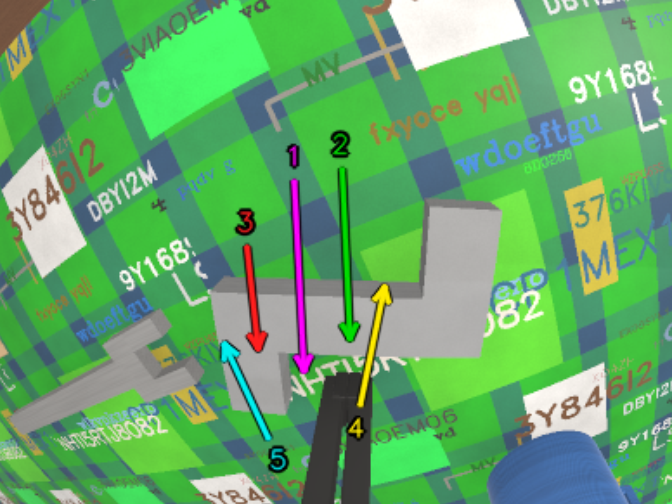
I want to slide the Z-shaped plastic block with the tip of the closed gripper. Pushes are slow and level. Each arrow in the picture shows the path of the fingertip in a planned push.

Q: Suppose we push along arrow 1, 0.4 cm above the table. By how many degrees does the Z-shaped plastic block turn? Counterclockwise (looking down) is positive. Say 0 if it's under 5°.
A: 36
